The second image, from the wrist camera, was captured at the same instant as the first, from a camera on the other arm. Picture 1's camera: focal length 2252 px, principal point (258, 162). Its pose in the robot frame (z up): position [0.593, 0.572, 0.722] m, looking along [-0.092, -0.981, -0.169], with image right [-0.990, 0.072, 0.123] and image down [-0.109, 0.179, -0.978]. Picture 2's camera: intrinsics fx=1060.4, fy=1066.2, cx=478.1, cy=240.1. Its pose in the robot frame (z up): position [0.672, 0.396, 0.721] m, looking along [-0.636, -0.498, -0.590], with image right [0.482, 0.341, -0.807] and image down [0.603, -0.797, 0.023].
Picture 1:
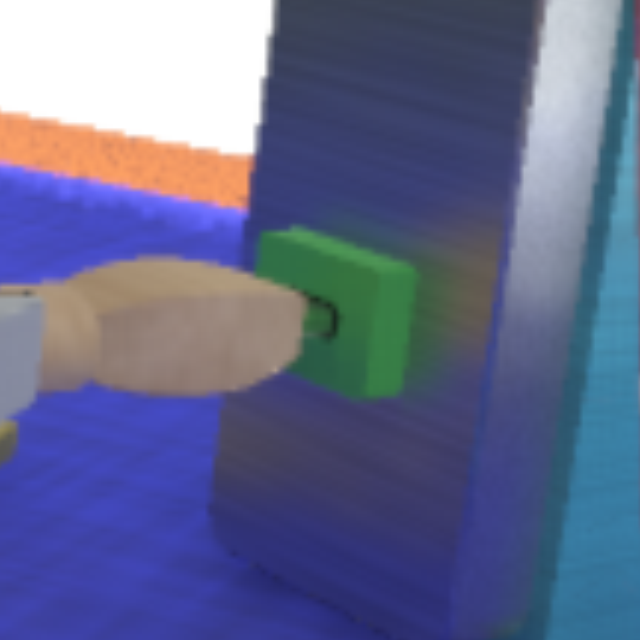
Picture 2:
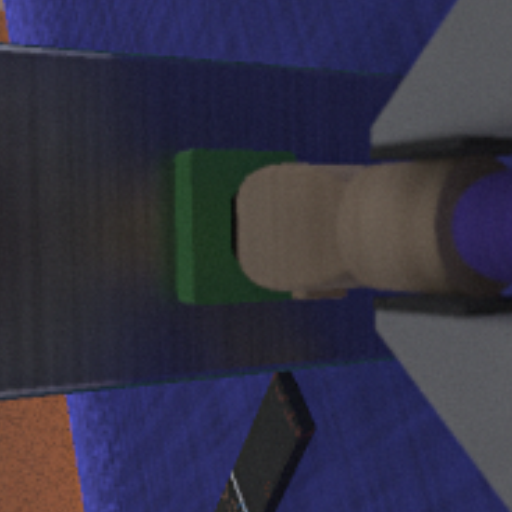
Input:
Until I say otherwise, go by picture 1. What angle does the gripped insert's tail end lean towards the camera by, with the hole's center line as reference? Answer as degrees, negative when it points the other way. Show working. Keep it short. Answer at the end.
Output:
If it were straight, the gripped insert would be seen about 47° from end-on
It's seen about 48° from end-on
Its tail end leans 48 - 47 = 1° further from the camera, so its tip points nearer to the camera
Answer: -1
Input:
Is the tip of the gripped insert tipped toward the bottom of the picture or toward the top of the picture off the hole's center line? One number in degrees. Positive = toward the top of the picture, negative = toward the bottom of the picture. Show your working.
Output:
Tip at (308, 314)
30 mm back along its center line: (108, 332)
If it were straight, that would be at (109, 331)
The difference has a component of 0.1 px toward the bottom of the picture
At about 9.06 px/mm, that's 0.1 / 9.06 = 0.0 mm
Its tail end leans asin(0.0 / 30) = 0° that way
Answer: 0
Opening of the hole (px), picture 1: (310, 314)
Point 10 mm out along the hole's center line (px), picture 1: (247, 319)
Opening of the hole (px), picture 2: (246, 226)
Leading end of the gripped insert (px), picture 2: (247, 227)
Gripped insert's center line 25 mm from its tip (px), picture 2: (333, 227)
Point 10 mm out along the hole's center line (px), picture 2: (278, 225)
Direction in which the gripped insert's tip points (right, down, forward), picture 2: [-0.59, -0.01, 0.81]
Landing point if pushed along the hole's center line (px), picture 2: (247, 227)
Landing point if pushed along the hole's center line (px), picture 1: (309, 314)
